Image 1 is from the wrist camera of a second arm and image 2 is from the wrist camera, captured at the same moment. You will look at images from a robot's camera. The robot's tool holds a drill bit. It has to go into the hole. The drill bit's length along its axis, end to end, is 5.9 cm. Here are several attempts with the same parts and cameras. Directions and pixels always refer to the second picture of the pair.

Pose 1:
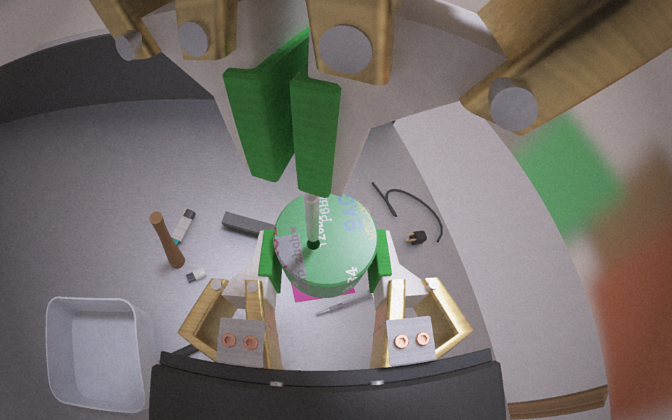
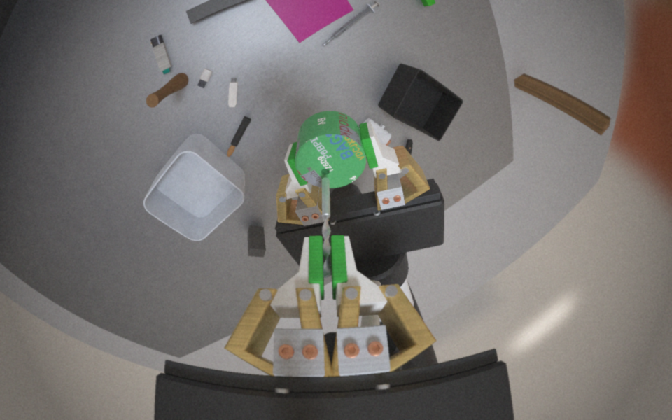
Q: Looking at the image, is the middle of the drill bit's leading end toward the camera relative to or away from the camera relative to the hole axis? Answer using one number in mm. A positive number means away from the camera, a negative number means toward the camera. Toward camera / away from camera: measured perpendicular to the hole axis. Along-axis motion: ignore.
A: 0
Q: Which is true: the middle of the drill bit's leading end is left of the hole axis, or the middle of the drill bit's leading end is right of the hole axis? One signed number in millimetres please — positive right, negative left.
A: 0
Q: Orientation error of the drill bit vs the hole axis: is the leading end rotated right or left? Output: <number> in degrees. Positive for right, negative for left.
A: 0.3
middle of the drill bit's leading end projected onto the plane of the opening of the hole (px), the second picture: (325,171)
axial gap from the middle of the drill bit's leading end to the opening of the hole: 7 mm

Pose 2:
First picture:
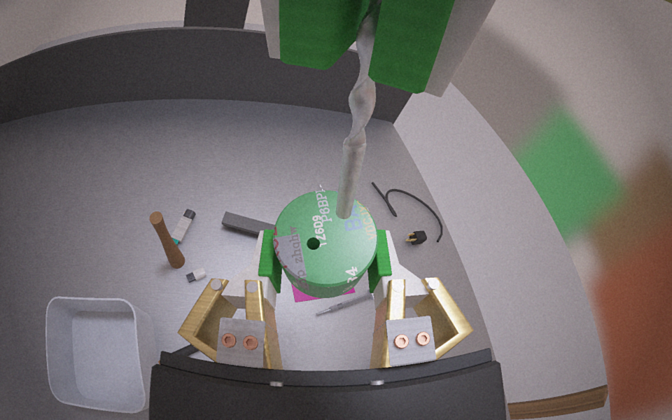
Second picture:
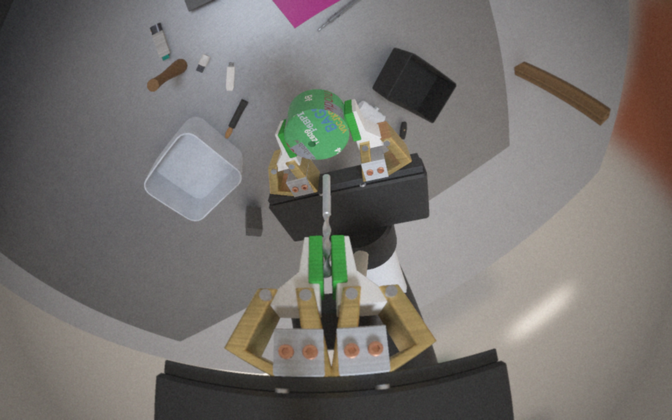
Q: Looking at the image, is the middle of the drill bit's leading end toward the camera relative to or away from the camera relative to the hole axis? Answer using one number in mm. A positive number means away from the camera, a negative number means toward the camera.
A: -1
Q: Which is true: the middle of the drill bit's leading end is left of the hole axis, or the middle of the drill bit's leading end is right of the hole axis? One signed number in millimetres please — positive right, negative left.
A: 9
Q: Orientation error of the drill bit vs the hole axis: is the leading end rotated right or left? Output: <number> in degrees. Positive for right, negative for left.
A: 0.9
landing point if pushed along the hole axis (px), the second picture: (325,143)
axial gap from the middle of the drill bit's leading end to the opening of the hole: 29 mm
